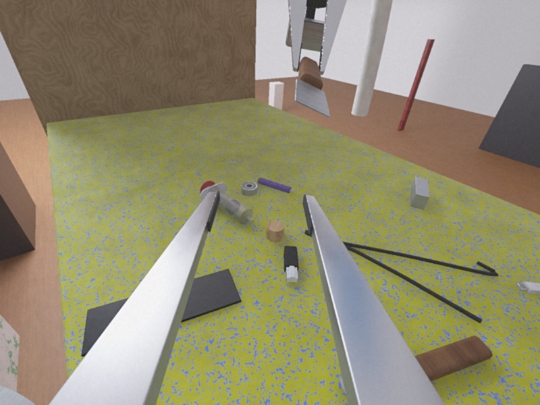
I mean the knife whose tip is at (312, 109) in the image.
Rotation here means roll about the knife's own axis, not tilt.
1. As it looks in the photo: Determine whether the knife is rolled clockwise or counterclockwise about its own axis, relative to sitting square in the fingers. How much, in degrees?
Clockwise, 17.5°

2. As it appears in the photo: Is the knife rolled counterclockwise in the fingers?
No

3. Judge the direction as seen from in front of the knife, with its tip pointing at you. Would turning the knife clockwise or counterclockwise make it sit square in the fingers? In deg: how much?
Counterclockwise, 17.5°

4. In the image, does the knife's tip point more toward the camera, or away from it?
Toward
